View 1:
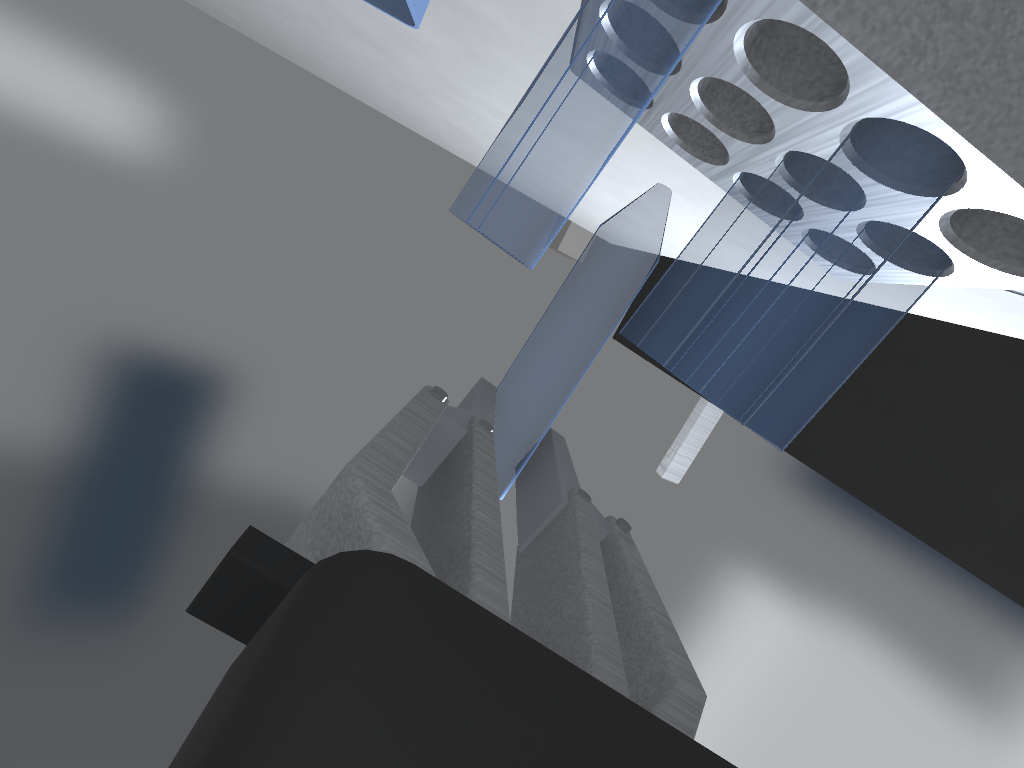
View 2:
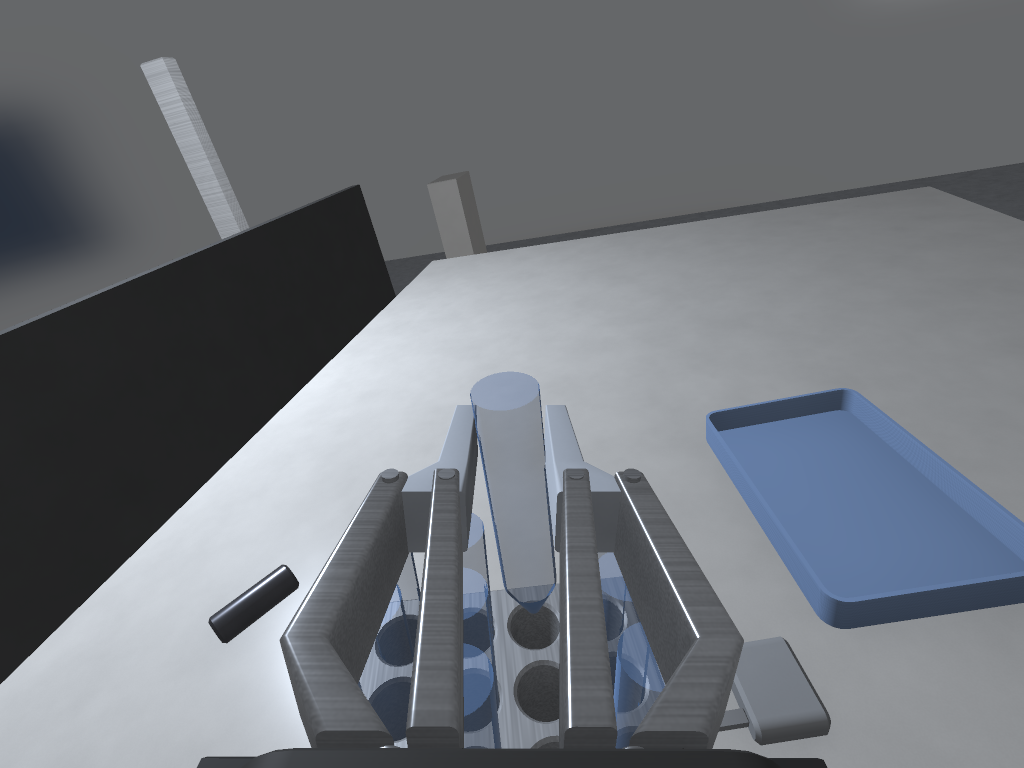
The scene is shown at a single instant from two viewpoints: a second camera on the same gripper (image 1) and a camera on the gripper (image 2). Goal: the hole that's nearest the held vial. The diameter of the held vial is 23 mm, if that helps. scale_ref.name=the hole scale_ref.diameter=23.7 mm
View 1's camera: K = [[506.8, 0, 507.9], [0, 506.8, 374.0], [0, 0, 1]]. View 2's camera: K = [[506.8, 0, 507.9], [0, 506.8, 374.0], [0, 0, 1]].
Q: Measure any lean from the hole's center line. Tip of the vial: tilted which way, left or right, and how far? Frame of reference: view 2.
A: 3° to the right
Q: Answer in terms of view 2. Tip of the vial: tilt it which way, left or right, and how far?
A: 3° to the left
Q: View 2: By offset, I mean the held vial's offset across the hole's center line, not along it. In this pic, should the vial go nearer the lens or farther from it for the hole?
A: Farther
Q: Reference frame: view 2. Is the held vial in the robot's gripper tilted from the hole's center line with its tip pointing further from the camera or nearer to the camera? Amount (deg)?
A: further, 4 deg
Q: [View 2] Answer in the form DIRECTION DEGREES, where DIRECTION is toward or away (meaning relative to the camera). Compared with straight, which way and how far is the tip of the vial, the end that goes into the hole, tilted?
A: away 4
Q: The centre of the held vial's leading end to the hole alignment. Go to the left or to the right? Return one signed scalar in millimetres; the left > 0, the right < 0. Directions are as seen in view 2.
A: -0.3
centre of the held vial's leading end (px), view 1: (664, 188)
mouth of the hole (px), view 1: (694, 140)
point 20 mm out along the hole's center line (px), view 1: (656, 192)
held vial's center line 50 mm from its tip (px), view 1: (580, 318)
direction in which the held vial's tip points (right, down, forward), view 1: [0.53, -0.84, -0.14]
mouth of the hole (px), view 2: (534, 624)
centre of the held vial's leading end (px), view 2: (533, 607)
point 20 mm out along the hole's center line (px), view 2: (533, 595)
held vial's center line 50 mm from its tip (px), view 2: (523, 531)
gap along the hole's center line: 18.8 mm
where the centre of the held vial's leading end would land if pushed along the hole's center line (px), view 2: (534, 634)
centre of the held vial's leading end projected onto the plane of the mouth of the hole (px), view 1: (701, 137)
